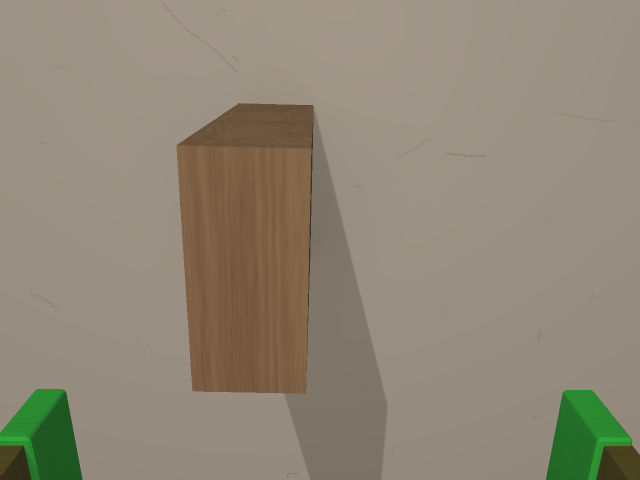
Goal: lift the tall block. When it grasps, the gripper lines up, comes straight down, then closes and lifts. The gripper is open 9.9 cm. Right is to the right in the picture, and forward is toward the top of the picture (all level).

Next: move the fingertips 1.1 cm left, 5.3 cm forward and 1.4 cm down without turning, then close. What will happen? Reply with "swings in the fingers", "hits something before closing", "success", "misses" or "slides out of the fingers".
success
